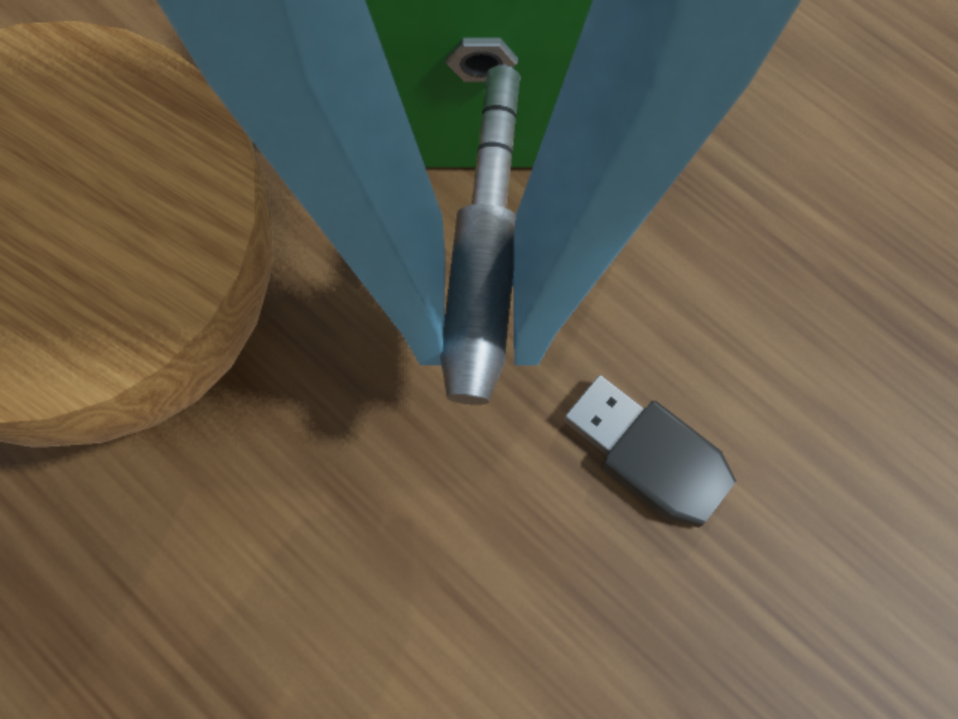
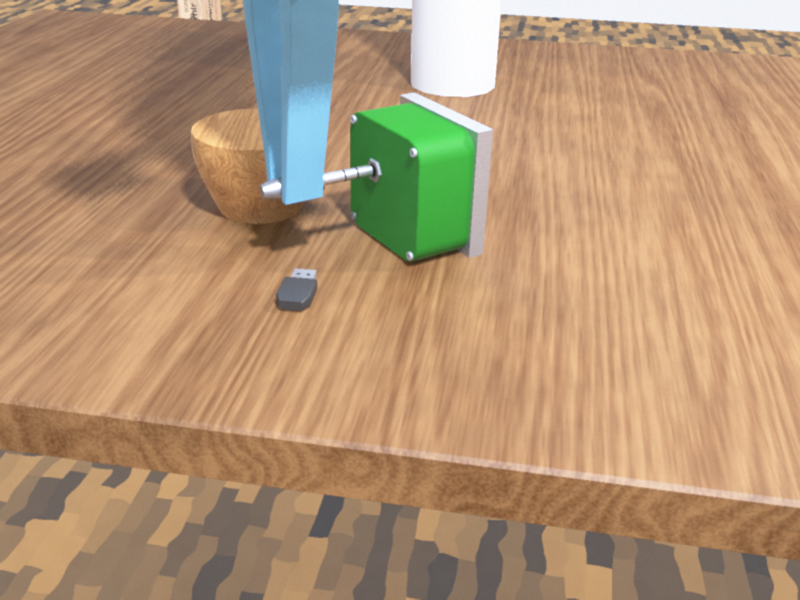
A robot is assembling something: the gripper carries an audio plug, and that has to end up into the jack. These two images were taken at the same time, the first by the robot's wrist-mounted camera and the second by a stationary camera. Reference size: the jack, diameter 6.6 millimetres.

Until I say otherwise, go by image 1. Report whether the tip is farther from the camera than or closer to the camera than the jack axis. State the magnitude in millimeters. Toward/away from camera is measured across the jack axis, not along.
2.5 mm closer
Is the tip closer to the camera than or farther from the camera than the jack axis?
closer
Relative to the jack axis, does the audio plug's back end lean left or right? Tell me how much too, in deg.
6° left
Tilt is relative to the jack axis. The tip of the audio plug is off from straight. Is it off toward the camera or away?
toward
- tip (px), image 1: (503, 71)
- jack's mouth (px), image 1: (481, 64)
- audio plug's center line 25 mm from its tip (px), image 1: (490, 192)
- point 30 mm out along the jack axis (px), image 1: (481, 205)
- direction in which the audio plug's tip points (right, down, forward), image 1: [0.10, -0.95, 0.28]
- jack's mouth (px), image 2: (372, 170)
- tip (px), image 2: (371, 170)
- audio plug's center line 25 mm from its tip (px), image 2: (329, 178)
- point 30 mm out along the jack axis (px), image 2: (325, 180)
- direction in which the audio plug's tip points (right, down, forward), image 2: [0.89, -0.24, 0.38]
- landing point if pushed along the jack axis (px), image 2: (376, 168)
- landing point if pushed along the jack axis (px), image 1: (503, 56)
